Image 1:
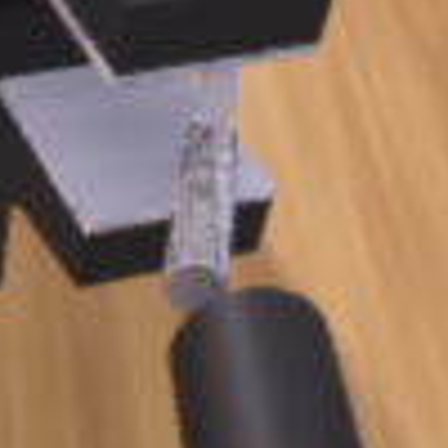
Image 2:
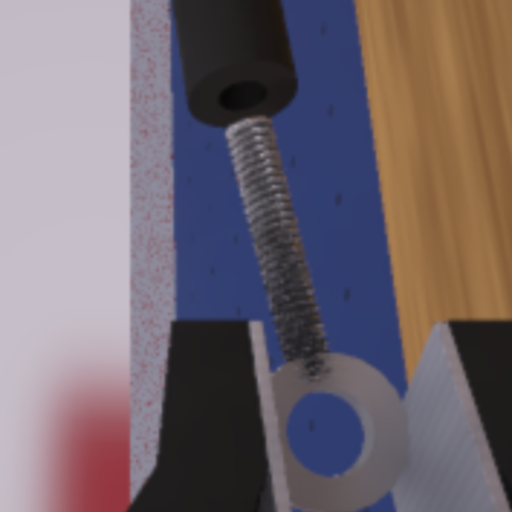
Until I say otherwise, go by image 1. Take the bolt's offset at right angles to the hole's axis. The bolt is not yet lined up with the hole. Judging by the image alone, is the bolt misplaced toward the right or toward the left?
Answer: Toward the left

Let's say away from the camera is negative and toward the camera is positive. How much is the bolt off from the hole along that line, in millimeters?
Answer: +2 mm

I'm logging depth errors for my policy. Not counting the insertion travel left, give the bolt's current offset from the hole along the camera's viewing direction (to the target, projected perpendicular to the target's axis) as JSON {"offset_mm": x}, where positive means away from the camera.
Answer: {"offset_mm": -2}

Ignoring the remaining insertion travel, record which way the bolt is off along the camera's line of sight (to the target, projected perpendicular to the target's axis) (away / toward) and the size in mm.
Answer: Toward, 2 mm

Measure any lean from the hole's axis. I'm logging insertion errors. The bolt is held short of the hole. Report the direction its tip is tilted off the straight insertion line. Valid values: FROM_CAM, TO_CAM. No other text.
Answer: TO_CAM

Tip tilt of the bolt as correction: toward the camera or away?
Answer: As correction, the tip should be tilted 10.3° away from the camera.

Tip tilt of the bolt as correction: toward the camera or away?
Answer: As correction, the tip should be tilted 10.3° away from the camera.

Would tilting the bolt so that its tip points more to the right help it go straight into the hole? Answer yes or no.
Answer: yes

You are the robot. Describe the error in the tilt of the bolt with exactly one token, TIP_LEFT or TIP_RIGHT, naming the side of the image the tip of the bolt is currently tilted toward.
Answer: TIP_LEFT

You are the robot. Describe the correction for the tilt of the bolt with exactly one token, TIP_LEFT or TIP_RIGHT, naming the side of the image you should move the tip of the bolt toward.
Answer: TIP_RIGHT
